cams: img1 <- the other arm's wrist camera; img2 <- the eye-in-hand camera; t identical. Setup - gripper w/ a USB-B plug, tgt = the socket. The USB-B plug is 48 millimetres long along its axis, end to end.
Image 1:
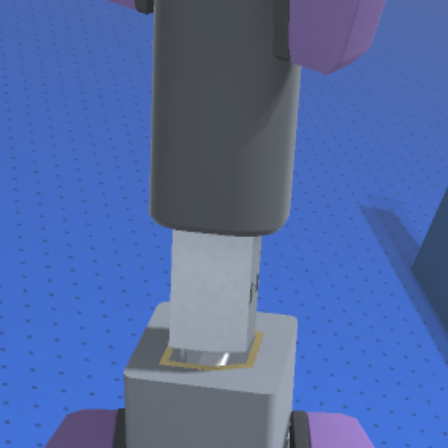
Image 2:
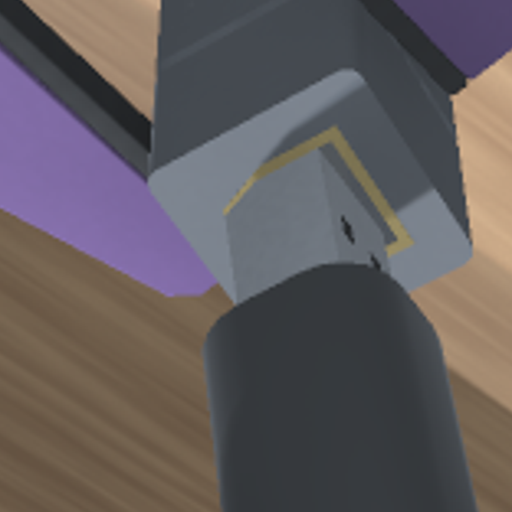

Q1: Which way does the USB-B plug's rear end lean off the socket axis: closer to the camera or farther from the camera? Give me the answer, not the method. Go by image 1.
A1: farther
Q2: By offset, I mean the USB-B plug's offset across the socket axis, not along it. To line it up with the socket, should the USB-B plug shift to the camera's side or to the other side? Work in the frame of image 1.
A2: the other side
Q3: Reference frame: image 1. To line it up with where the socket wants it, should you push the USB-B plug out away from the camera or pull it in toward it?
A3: Push out
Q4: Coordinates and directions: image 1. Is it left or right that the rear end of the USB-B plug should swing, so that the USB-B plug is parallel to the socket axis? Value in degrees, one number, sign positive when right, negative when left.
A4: -2
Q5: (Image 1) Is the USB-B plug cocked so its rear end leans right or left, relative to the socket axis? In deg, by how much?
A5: right, 2 degrees
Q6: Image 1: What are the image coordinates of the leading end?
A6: [214, 340]
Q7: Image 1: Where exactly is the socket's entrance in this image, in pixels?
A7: [214, 345]
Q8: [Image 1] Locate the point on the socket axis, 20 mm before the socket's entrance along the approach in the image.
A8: [217, 151]
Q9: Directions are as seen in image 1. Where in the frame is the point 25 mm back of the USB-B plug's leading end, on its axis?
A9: [227, 74]
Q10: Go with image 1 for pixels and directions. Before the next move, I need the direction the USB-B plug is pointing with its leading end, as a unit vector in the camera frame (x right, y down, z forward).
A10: [-0.06, 0.90, 0.43]
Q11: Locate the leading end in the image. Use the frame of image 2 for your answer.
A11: [299, 215]
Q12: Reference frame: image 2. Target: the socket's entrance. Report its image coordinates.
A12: [313, 218]
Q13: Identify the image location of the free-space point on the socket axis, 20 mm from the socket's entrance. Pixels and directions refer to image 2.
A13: [320, 404]
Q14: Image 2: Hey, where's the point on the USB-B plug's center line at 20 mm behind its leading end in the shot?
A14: [338, 444]
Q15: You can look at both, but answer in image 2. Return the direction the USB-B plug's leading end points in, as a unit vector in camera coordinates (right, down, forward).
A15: [-0.14, -0.75, 0.65]
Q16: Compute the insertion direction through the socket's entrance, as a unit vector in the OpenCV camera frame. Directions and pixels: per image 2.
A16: [-0.05, -0.64, 0.76]
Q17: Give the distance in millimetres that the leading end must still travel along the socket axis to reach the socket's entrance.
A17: 1.3 mm
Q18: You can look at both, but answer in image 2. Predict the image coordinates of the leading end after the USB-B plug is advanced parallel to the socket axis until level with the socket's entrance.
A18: [298, 204]
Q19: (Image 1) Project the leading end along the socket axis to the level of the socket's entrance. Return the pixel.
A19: [213, 351]
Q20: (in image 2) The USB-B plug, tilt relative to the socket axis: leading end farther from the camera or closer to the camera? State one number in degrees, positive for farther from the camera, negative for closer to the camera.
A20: -9
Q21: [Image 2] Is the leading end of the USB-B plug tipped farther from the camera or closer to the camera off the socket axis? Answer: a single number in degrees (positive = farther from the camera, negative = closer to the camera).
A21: -9
